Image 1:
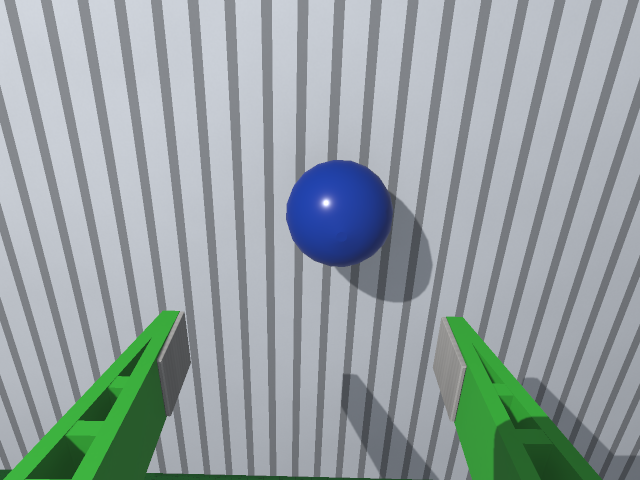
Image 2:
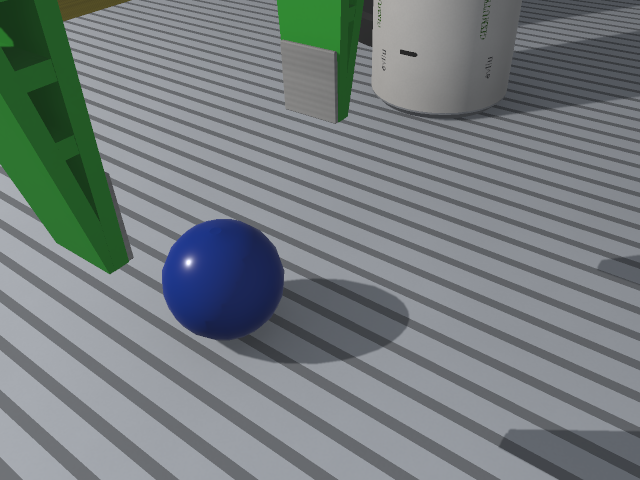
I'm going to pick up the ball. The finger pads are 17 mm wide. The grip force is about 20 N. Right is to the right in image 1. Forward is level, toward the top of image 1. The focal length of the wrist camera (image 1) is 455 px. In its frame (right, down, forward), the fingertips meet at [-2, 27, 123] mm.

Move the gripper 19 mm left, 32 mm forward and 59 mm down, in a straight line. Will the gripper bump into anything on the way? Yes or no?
Yes

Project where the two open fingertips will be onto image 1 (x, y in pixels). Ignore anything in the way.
[167, 160] and [356, 165]

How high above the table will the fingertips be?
8 mm
